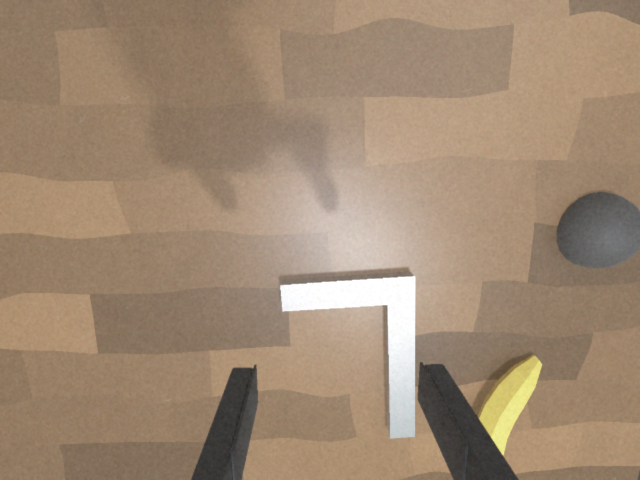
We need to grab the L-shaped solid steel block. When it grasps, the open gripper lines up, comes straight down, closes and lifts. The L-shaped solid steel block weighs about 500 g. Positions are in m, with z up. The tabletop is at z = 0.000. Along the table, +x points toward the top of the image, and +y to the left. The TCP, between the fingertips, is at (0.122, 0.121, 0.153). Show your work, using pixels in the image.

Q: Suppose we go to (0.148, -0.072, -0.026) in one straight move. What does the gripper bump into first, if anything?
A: Path of the gripper's tip: (338, 382) to (544, 223)
Height above the table: 0.153 m to -0.026 m
After 0.208 m, a finger hits the dome at (575, 232).
Answer: The dome
